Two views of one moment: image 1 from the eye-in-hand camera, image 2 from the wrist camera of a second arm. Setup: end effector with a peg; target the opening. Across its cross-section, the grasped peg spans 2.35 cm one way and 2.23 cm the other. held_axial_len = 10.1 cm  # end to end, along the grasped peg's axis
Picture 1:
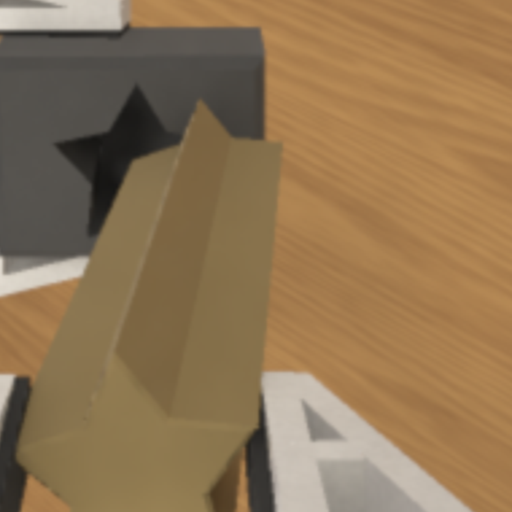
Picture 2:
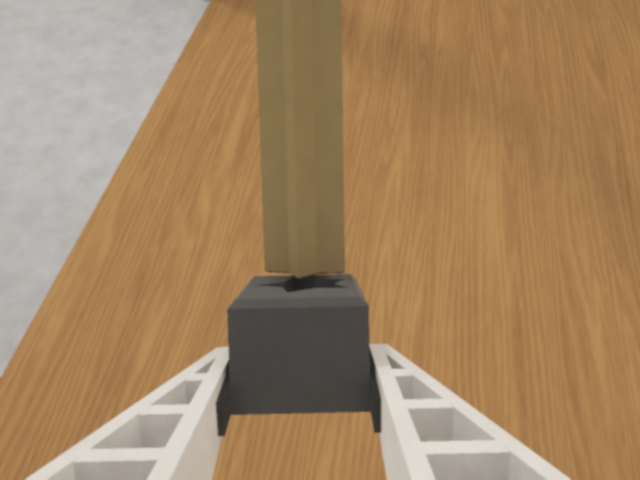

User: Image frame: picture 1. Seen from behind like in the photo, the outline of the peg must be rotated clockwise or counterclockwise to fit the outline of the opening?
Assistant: clockwise

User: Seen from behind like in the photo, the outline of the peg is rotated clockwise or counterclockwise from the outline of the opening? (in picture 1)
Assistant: counterclockwise
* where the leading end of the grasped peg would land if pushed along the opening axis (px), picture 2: [307, 278]
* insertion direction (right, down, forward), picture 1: [0.01, -0.21, 0.98]

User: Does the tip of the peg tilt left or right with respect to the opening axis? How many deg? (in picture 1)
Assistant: right, 4°
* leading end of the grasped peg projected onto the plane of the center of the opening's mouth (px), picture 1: [211, 170]
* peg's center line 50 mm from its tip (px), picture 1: [183, 285]
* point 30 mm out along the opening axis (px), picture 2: [303, 173]
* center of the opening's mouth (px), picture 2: [305, 284]
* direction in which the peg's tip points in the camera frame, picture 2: [0.02, 0.99, 0.15]
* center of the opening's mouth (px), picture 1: [137, 169]
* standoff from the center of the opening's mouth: 2.3 mm
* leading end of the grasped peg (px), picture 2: [306, 270]
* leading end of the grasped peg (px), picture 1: [211, 174]

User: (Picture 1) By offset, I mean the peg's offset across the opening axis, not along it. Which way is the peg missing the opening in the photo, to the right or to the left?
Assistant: It's missing it to the right.

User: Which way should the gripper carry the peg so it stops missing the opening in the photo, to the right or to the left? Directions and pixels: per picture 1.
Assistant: It should carry it to the left.
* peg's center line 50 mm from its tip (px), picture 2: [302, 94]

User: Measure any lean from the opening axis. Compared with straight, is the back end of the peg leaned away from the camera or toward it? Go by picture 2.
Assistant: Toward the camera

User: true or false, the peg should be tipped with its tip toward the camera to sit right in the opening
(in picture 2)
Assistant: true
